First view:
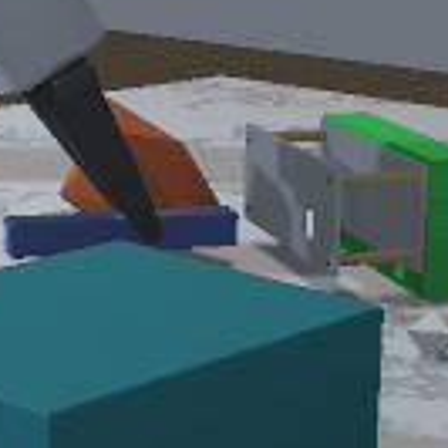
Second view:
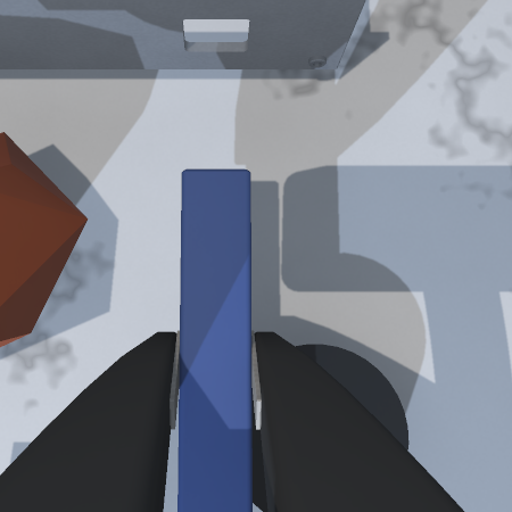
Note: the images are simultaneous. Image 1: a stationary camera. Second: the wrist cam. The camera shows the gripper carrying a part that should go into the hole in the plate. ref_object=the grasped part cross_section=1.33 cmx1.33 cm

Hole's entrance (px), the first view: x=307, y=220
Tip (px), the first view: x=233, y=225
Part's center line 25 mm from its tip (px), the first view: x=170, y=228
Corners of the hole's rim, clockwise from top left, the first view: x=301, y=199, x=314, y=207, x=312, y=242, x=300, y=233
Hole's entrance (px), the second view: x=216, y=36
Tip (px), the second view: x=216, y=177
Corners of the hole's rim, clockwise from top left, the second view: x=181, y=19, x=250, y=19, x=247, y=51, x=185, y=51
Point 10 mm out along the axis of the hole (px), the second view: x=216, y=81
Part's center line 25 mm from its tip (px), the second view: x=215, y=301
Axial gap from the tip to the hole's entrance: 30 mm
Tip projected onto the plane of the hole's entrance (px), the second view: x=216, y=36
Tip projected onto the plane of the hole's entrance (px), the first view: x=307, y=221
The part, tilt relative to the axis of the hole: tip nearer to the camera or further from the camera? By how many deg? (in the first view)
Nearer, 0.2°
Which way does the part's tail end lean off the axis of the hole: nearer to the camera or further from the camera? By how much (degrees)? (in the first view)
Further, 0.2°
